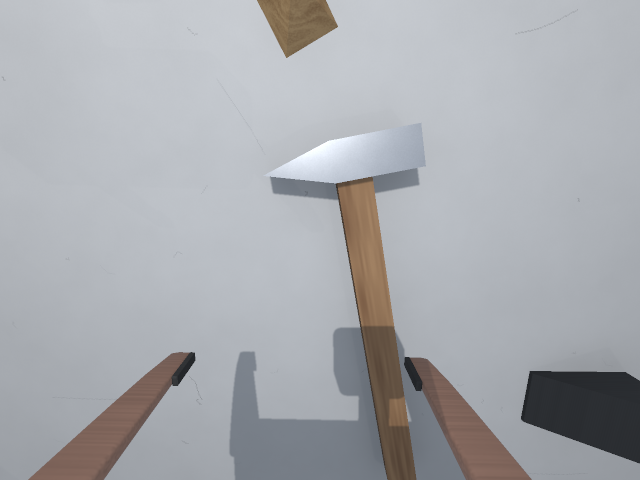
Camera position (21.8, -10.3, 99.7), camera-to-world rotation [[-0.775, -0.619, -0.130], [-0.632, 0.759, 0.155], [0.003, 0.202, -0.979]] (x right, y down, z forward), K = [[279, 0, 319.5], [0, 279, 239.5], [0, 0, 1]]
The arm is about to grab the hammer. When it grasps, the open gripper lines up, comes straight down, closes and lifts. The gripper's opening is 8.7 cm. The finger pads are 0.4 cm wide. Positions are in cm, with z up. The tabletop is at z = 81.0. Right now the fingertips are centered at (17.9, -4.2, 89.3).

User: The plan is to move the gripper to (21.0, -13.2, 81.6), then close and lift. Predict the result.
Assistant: It slips out as the fingers close.
